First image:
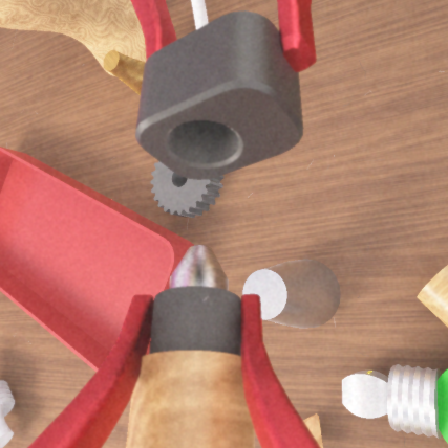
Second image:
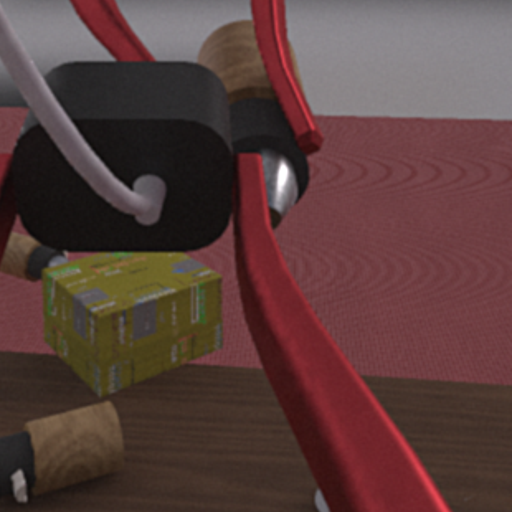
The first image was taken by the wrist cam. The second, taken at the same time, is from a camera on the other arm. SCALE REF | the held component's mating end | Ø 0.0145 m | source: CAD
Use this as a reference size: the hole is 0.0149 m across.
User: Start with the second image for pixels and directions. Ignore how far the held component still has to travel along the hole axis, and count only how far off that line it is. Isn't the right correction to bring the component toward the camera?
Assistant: Yes

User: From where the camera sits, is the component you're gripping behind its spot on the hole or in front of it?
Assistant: Behind

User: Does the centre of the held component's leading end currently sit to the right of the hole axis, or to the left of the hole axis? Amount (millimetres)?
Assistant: right, 19 mm

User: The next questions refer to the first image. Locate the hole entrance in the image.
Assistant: (203, 146)

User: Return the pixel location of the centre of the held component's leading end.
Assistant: (200, 250)

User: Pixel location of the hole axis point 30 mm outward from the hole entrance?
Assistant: (197, 283)

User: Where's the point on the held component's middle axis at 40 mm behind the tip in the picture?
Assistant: (192, 417)

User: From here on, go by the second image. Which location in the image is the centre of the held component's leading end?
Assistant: (265, 219)

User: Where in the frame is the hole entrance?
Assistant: (156, 121)

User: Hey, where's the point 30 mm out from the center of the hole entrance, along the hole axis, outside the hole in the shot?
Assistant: (163, 44)

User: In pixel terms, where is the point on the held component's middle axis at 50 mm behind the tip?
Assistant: (249, 91)

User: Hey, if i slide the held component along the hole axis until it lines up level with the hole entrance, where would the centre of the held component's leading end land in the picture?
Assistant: (268, 247)

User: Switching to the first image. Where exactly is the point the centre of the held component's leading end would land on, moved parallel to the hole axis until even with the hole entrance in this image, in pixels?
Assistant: (201, 222)
